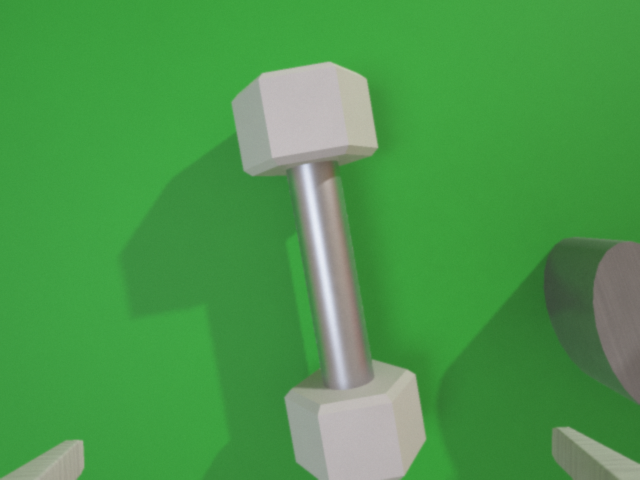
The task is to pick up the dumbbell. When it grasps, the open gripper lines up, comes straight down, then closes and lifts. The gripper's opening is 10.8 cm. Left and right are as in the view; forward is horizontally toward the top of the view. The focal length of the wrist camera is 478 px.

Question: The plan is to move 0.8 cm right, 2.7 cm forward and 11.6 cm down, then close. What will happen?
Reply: It's held firmly, and lifts cleanly.

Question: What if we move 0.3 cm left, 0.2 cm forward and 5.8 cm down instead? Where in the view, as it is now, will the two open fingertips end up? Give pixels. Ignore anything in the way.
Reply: (154, 366) and (462, 359)

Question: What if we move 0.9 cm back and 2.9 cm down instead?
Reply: (133, 433) and (501, 423)

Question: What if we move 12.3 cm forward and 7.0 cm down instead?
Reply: (167, 27) and (464, 22)

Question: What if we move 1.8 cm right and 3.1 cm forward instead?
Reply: (158, 318) and (632, 307)

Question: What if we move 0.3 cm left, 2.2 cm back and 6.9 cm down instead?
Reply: (165, 419) and (453, 411)

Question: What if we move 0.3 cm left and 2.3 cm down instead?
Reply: (112, 412) and (499, 402)
